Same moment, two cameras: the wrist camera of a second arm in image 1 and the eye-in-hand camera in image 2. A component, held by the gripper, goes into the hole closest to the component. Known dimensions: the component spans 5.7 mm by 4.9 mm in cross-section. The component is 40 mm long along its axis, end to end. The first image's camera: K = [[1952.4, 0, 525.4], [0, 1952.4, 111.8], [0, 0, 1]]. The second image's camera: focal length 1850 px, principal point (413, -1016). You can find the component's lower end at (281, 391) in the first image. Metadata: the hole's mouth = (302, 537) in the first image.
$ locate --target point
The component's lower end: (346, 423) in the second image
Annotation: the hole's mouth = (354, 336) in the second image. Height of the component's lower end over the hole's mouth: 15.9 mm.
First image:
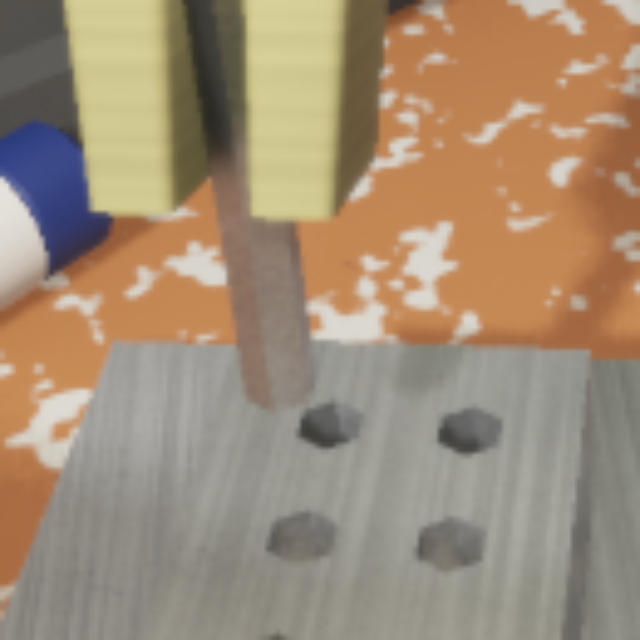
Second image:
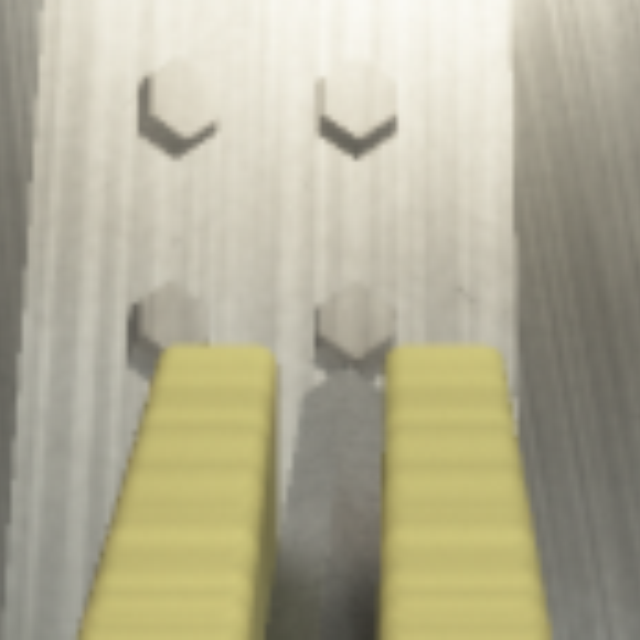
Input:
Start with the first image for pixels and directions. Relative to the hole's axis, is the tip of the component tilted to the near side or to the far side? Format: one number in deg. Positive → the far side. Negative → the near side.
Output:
-0.1
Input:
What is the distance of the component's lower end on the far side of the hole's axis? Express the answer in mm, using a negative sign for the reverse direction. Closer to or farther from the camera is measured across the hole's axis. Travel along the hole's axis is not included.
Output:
0.0
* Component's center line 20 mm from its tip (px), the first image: (251, 180)
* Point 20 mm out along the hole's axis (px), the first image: (275, 350)
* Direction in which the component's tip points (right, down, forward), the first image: [0.03, 0.82, 0.57]
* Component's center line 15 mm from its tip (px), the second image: (335, 532)
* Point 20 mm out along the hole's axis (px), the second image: (343, 450)
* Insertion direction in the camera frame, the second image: [0.00, 0.37, 0.93]
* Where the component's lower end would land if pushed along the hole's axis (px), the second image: (354, 336)
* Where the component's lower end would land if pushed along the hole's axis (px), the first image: (302, 537)
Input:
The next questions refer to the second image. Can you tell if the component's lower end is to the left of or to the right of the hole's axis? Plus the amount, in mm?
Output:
0.0 mm
